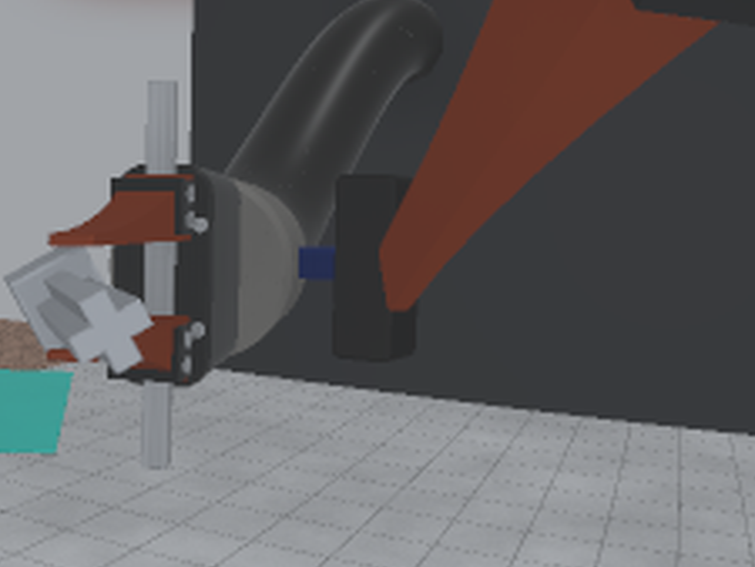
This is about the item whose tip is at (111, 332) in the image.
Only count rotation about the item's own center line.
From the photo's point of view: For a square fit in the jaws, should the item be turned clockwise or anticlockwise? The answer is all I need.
clockwise
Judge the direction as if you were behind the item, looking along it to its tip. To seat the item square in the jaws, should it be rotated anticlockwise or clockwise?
anticlockwise
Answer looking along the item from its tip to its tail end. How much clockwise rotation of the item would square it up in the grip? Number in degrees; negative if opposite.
29.3
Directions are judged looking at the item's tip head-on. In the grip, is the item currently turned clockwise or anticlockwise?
anticlockwise
